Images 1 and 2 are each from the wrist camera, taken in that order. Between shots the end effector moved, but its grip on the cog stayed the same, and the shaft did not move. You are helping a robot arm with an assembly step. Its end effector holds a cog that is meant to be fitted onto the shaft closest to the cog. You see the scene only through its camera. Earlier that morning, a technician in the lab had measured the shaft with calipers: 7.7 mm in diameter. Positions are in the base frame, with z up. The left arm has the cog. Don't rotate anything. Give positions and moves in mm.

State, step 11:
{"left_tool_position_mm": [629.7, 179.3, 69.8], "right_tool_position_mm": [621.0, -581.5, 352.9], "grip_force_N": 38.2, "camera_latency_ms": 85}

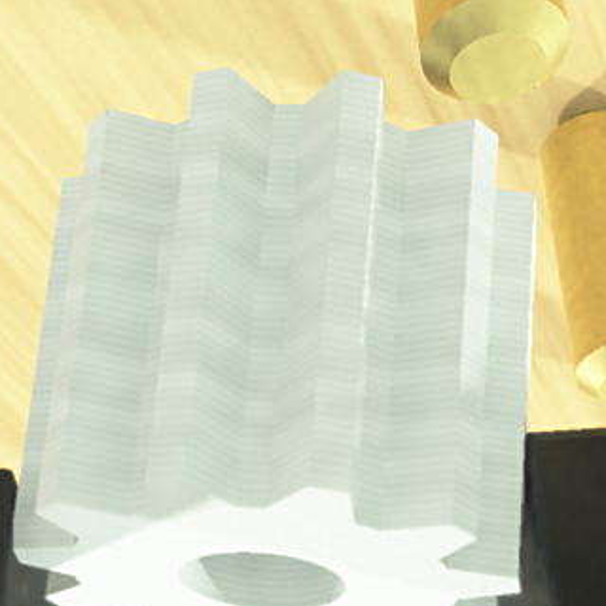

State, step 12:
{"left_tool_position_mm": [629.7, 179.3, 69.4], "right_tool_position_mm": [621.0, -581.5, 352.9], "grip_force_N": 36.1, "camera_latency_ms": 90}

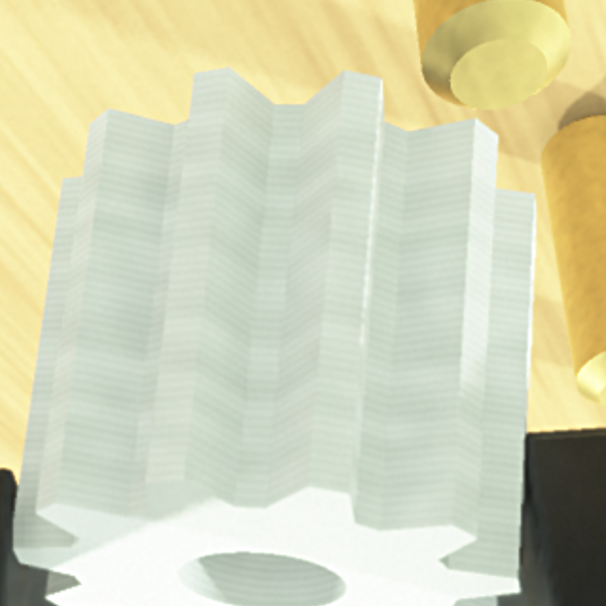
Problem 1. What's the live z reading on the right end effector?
352.9
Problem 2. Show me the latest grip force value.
36.1 N
